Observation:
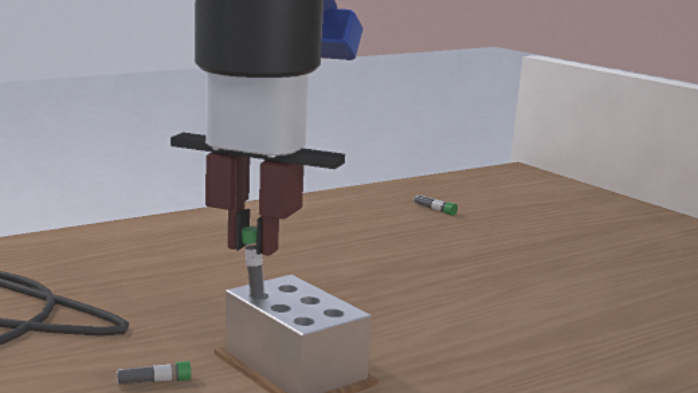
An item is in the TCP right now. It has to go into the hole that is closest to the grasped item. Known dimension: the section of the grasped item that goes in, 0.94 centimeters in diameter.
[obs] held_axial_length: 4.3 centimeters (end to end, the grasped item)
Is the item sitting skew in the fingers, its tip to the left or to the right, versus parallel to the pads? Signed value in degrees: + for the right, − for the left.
+7.6

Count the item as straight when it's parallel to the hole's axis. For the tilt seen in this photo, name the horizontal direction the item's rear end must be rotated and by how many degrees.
Right, 6.8°

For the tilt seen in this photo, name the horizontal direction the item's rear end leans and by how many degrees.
Left, 6.8°

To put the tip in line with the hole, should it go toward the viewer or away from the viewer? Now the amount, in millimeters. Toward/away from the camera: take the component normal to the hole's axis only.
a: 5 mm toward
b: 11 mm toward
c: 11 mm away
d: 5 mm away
d

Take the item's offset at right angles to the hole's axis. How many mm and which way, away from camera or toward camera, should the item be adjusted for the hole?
5 mm away from the camera.

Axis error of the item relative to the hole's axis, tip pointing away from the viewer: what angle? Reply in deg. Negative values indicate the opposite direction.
-3.4

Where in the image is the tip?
(257, 298)

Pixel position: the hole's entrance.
(258, 295)

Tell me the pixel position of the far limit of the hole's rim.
(258, 292)

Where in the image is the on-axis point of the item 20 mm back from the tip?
(254, 266)

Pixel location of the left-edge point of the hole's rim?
(248, 295)

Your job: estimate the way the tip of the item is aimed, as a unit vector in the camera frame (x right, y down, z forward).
[0.10, 0.96, 0.27]

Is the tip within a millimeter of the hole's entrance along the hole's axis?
Yes

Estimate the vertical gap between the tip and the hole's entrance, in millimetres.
1 mm

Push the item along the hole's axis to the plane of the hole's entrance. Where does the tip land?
(257, 299)

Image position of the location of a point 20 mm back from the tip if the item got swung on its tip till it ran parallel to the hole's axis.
(258, 266)
